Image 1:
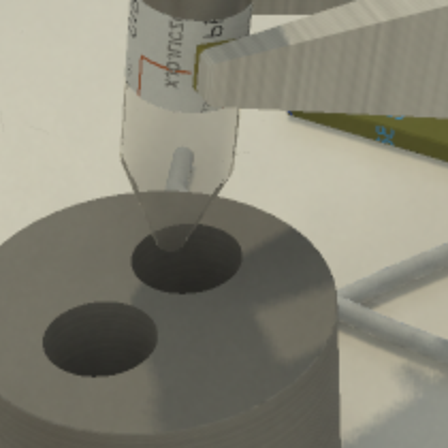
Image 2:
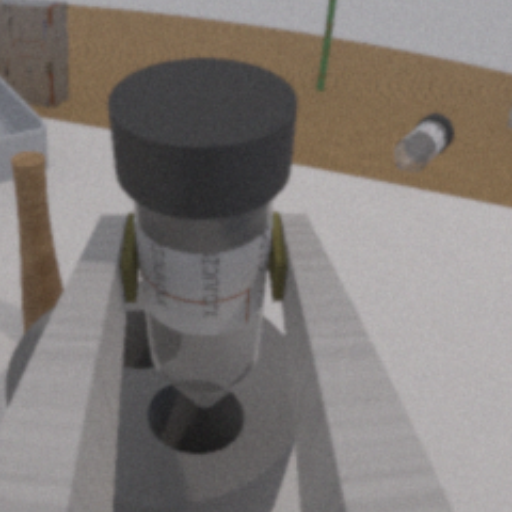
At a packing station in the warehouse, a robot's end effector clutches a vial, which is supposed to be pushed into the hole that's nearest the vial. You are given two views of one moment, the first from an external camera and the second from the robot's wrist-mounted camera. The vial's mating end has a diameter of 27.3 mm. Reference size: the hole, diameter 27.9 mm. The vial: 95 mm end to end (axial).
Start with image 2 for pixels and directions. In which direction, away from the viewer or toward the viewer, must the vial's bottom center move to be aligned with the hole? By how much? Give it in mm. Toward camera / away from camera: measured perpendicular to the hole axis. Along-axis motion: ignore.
3 mm toward
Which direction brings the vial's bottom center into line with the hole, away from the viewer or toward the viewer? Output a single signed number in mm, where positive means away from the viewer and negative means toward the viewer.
-3
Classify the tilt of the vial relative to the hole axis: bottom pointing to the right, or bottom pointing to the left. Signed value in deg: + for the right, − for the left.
3
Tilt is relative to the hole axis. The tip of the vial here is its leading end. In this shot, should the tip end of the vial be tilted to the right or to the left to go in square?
It should be tilted to the left.
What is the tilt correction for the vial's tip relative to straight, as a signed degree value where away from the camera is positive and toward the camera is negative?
-8°
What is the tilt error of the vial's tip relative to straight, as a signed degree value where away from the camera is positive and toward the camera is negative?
+8°
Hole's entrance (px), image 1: [186, 258]
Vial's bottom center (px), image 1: [169, 242]
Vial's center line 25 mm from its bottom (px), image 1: [177, 157]
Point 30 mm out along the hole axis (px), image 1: [177, 155]
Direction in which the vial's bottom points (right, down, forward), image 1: [-0.13, 0.62, 0.78]
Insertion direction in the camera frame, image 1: [0.03, 0.62, 0.78]
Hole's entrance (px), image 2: [196, 415]
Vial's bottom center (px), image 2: [205, 397]
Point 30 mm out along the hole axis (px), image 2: [202, 342]
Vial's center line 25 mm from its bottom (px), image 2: [204, 345]
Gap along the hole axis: 4 mm
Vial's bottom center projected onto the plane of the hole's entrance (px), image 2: [204, 406]
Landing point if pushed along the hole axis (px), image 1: [171, 256]
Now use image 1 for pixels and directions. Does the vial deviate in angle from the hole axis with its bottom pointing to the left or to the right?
Left
